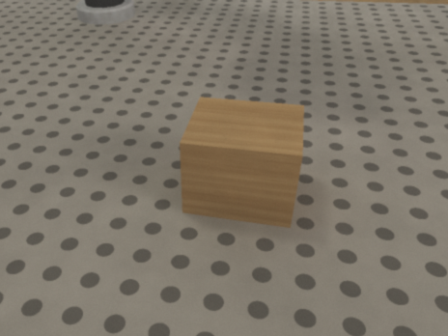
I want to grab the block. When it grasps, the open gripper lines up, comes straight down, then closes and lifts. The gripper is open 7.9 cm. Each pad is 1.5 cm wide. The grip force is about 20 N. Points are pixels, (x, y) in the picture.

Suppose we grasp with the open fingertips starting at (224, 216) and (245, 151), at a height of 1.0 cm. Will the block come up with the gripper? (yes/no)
yes
